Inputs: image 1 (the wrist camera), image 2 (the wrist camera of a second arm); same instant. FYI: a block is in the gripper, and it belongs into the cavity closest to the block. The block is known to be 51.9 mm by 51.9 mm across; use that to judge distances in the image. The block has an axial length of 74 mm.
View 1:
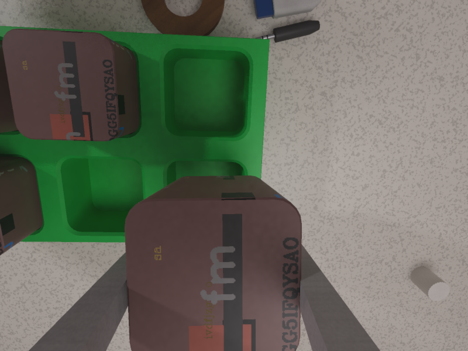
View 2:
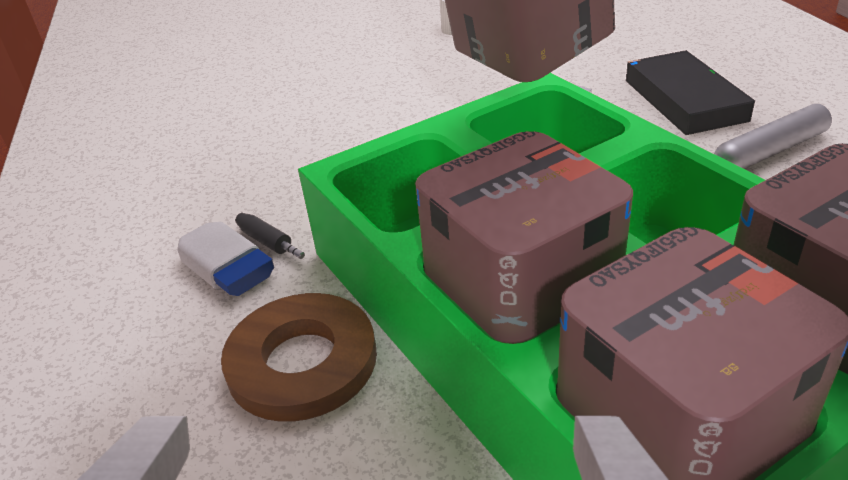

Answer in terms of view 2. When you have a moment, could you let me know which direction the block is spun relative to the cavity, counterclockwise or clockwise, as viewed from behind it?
Counterclockwise
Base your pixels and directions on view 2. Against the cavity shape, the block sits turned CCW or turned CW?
CCW
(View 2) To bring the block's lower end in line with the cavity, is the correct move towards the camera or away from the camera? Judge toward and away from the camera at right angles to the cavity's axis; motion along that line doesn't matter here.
Towards
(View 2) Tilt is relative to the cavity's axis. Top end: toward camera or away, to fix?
away
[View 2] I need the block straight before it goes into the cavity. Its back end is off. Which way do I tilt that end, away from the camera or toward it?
Away from the camera.
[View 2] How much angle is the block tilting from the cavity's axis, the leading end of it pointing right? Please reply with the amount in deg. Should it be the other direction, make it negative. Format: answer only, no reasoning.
7
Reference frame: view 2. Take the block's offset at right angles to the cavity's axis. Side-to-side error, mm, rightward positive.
-6.2 mm
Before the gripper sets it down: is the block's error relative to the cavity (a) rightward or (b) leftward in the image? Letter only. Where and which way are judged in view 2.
b
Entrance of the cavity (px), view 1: x=205, y=199
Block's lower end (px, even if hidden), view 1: x=219, y=221
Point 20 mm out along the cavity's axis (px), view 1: x=203, y=210
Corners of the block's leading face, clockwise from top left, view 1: x=172, y=177, x=264, y=176, x=264, y=264, x=175, y=265
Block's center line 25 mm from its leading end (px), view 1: x=218, y=235
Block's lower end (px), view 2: x=532, y=37
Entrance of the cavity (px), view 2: x=545, y=122
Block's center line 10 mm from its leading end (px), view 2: x=530, y=15
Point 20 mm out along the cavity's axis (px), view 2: x=547, y=80
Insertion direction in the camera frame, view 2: [0.08, 0.78, 0.61]
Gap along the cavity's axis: 35.7 mm
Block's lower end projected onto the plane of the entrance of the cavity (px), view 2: x=531, y=113
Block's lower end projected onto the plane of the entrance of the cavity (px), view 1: x=219, y=199
